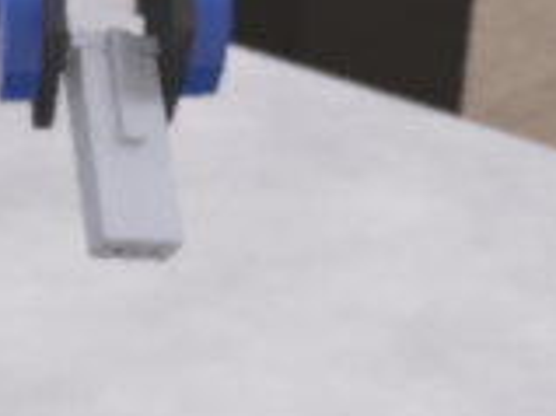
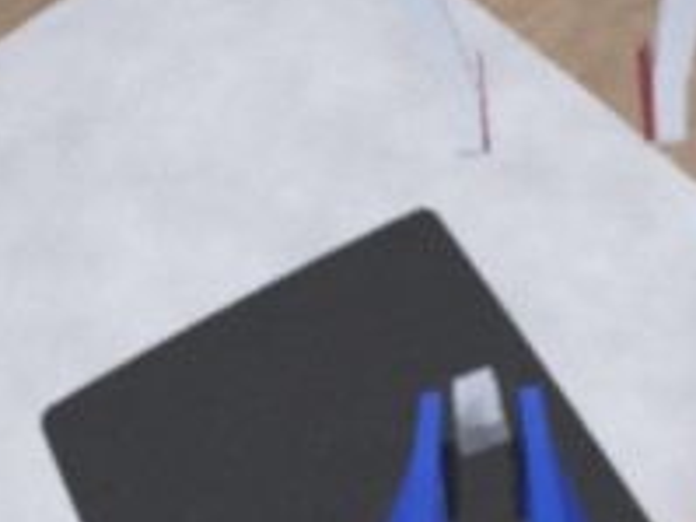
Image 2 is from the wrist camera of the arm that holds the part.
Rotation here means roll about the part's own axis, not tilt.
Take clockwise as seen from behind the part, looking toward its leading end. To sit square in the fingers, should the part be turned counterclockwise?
No
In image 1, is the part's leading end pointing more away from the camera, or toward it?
Toward
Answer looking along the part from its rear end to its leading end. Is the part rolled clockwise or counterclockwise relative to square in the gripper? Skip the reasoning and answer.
Counterclockwise
